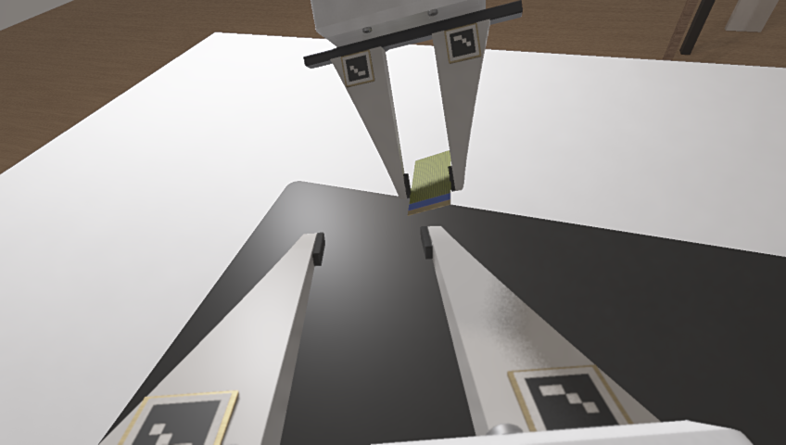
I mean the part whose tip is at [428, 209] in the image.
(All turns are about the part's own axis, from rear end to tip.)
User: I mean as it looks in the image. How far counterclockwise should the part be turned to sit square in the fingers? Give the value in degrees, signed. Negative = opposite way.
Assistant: -8
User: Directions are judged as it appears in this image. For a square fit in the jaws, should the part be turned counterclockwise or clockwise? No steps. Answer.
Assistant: Clockwise
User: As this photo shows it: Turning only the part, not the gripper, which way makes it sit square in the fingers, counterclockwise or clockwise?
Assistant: Clockwise
